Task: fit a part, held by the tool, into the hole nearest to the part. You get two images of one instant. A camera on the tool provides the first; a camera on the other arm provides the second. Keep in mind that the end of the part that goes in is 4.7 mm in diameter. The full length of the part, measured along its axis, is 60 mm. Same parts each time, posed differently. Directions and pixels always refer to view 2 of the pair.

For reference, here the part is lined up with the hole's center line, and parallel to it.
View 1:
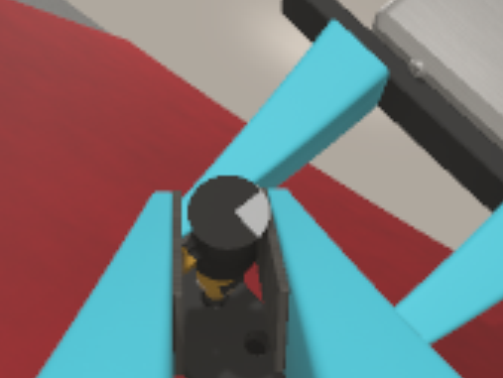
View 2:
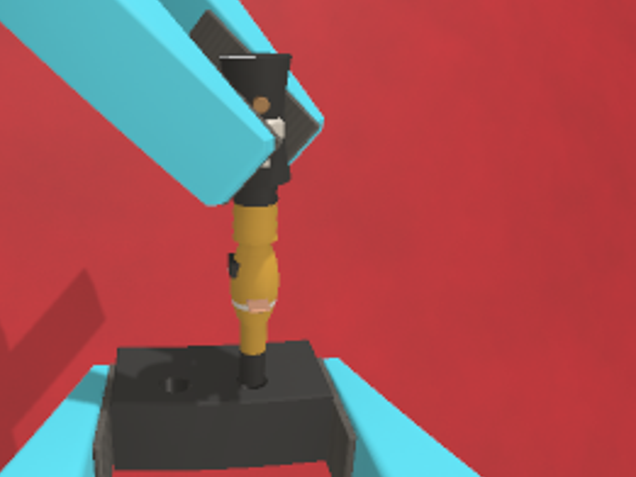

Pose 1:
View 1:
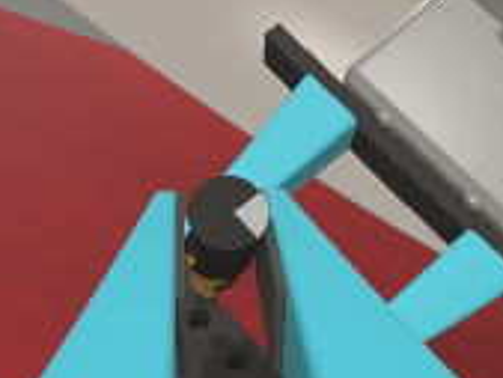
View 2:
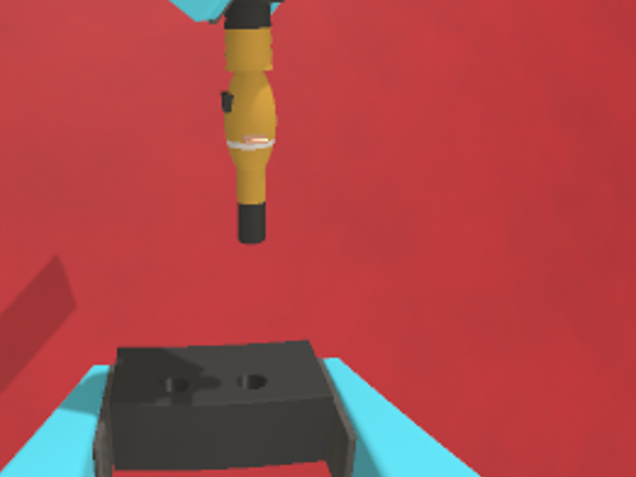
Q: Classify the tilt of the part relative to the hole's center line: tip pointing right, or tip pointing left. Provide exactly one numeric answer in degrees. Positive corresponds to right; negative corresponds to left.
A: +1.0

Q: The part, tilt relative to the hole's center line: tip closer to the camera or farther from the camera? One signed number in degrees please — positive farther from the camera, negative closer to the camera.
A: +1.1

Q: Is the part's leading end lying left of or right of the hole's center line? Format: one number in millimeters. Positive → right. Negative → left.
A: -0.6

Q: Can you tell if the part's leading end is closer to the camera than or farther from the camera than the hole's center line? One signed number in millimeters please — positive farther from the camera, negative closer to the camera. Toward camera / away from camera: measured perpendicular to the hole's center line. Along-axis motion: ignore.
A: -1.0
